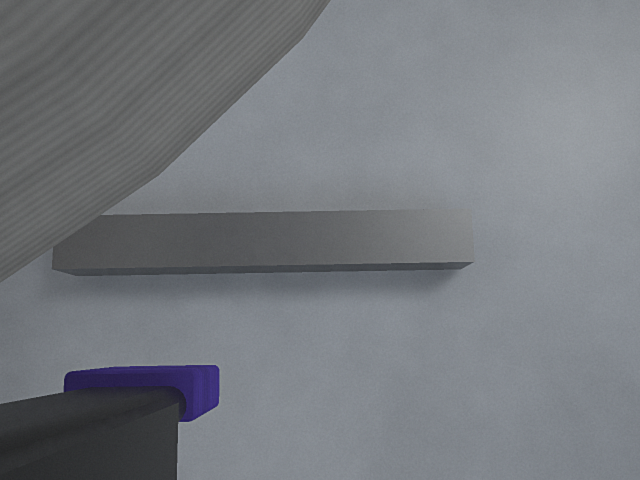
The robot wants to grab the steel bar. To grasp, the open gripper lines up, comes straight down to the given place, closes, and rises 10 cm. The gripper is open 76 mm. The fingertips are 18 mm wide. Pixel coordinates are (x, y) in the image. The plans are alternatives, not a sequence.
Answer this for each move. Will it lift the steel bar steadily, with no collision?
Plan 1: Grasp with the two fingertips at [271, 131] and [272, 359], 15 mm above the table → Yes.
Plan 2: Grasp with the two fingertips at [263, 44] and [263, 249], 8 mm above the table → No.
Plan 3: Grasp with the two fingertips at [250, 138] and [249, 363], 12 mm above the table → Yes.
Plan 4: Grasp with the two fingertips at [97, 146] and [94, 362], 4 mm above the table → Yes.
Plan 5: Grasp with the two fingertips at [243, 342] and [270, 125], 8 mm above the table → Yes.
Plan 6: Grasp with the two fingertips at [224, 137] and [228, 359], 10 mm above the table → Yes.
